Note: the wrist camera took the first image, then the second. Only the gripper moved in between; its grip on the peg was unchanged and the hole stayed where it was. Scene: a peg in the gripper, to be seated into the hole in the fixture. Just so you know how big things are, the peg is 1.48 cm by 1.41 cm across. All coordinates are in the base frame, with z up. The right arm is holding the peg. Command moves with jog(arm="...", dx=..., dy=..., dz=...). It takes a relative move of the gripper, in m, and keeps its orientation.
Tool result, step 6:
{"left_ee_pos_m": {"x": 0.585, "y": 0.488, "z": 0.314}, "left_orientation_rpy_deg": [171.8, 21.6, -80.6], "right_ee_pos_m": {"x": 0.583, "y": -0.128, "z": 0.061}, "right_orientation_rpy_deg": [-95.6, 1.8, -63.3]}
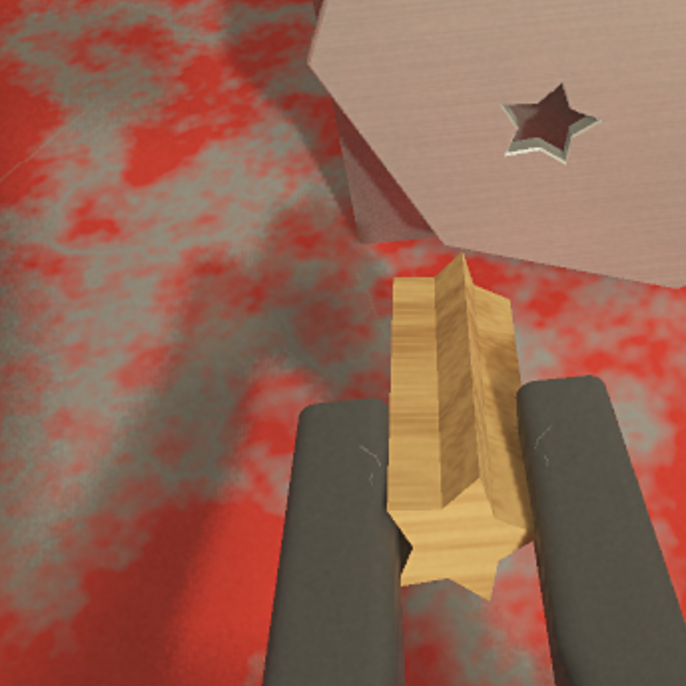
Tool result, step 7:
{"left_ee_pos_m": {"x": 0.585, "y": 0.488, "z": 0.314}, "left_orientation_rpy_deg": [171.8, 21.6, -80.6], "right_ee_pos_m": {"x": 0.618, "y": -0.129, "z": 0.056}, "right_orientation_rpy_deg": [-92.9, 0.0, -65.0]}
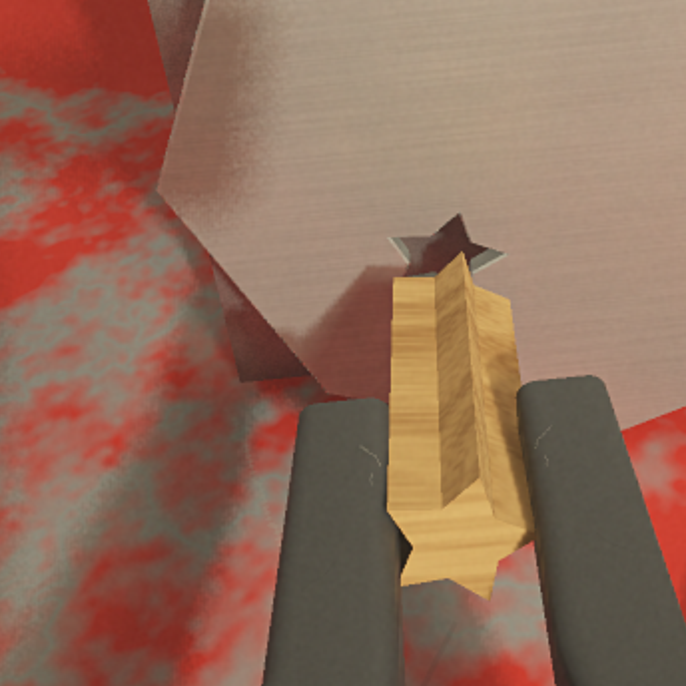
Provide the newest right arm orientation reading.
[-92.9, 0.0, -65.0]
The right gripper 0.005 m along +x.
jog(arm="right", dx=0.005, dy=0.000, dz=0.000)
